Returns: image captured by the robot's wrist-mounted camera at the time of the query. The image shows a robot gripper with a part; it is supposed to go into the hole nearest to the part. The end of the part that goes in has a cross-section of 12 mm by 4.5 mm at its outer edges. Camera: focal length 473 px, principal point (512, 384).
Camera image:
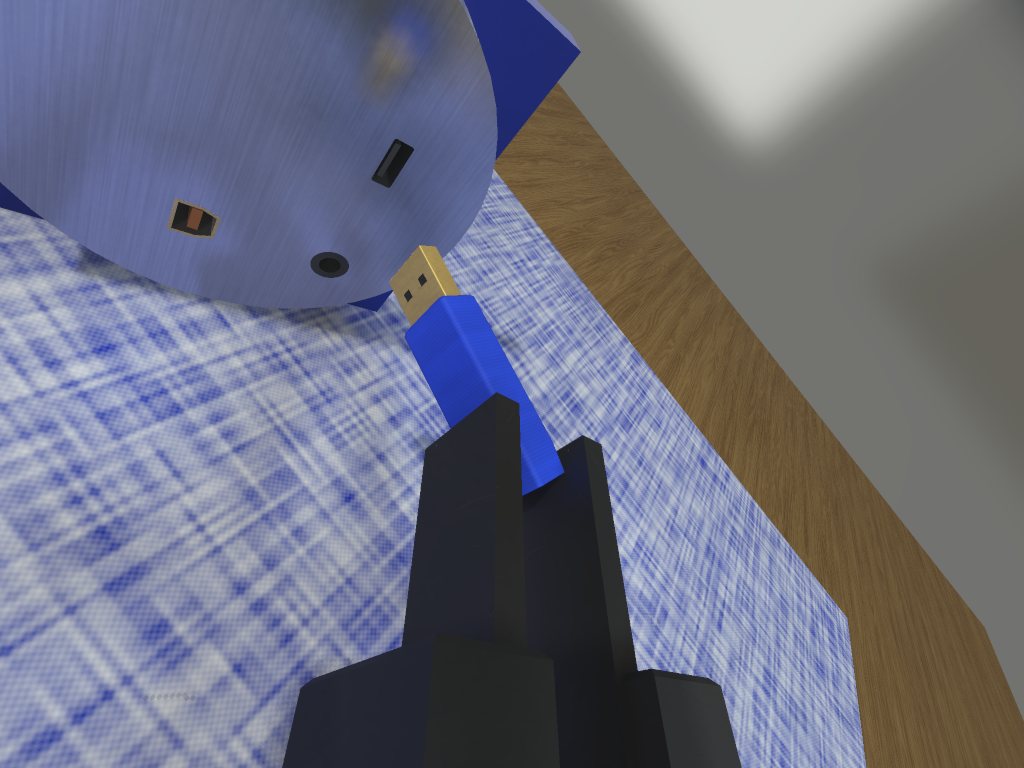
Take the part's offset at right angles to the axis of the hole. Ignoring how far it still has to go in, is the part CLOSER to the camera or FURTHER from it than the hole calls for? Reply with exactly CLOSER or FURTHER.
CLOSER
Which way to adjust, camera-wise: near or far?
Far.
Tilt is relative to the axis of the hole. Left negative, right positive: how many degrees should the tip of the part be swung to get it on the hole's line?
16.6°
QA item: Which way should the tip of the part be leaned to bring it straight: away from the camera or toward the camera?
The tip should be leaned 14.7° away from the camera.
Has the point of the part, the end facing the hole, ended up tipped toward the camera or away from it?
Toward the camera
